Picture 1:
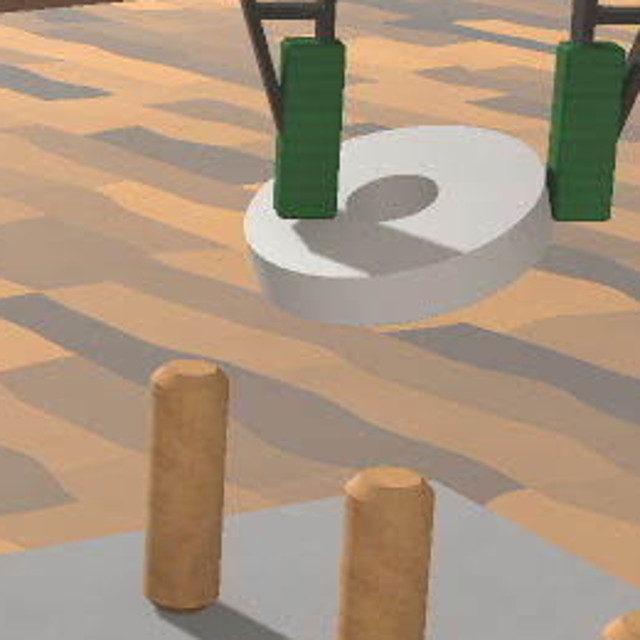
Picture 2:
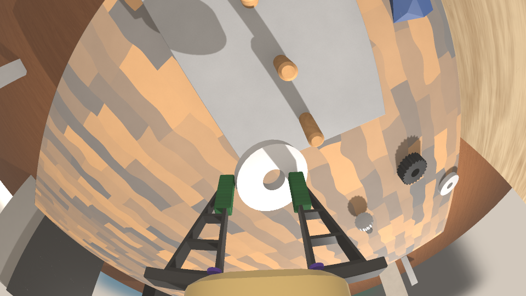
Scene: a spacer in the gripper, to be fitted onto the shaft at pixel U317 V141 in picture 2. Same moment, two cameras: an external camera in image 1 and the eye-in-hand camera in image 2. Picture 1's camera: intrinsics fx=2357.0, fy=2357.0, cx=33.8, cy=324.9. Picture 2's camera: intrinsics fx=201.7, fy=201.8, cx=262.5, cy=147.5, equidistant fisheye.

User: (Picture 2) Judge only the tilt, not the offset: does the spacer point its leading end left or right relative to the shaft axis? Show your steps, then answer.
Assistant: Leading end at (269, 173)
10 mm back along its center line: (274, 180)
If it were straight, that would be at (270, 183)
The difference has a component of 5.0 px right
At about 1.54 px/mm, that's 5.0 / 1.54 = 3.2 mm
Its back end leans asin(3.2 / 10) = 19° that way, so its leading end points left
=> Left
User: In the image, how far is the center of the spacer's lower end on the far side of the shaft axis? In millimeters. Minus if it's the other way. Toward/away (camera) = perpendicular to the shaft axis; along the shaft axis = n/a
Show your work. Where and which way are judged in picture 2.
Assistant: Picture 2: leading end at (269, 173), shaft at (317, 141)
Picture 1: leading end at (401, 246), shaft at (190, 367)
Let g be the gap along the axis, d the offset away from picture 2's camera, and s the offset to the right in picture 2
s ≈ -38.4 mm
In picture 2 it looks 5.8 mm out along the axis: 0.58 g + 0.8 d + 0.18 s = 5.8
In picture 1 it looks 21.3 mm out along the axis: 0.95 g + 0.28 d - 0.12 s = 21.3
Solving: g = 16.4 mm, d = 4.0 mm
=> 4.0
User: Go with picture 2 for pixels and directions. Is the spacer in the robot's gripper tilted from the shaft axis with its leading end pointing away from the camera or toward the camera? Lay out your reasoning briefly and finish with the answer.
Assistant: If it were straight, the spacer would be seen about 41° from end-on
It's seen about 33° from end-on
Its back end leans 41 - 33 = 8° toward the camera, so its leading end points away from the camera
=> Away
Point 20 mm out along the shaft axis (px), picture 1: (195, 245)
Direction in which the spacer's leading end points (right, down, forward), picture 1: [0.25, 0.84, 0.48]
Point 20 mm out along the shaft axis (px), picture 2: (324, 157)
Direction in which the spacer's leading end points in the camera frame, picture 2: [-0.30, -0.32, 0.90]
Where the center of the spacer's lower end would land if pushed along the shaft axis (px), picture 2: (268, 159)
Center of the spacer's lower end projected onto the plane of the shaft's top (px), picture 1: (395, 341)
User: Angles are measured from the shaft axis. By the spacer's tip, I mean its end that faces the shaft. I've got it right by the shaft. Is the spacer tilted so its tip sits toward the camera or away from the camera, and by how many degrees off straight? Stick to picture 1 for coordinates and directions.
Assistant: Tip away from the camera, 15°
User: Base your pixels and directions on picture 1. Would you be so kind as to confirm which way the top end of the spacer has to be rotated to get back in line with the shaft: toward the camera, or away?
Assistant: Away
